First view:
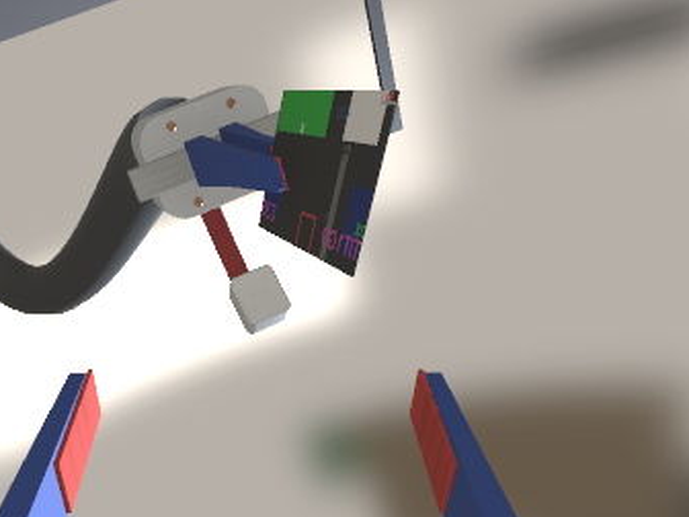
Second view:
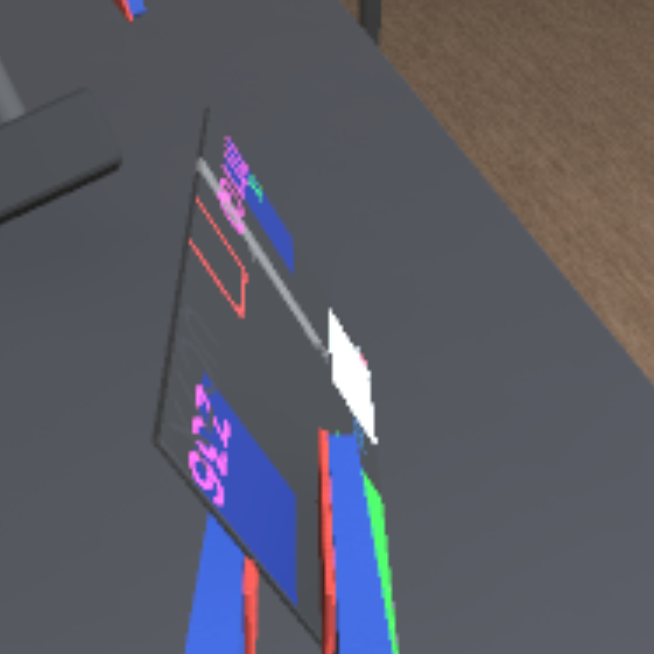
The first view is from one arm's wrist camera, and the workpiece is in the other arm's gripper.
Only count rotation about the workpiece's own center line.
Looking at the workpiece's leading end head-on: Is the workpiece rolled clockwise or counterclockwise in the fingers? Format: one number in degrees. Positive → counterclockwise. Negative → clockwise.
-30

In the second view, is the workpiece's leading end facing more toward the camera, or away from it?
away

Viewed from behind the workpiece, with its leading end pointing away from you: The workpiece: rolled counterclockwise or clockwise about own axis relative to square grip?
counterclockwise

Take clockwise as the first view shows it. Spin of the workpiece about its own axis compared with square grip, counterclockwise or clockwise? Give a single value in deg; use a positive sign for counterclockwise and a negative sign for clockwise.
-30
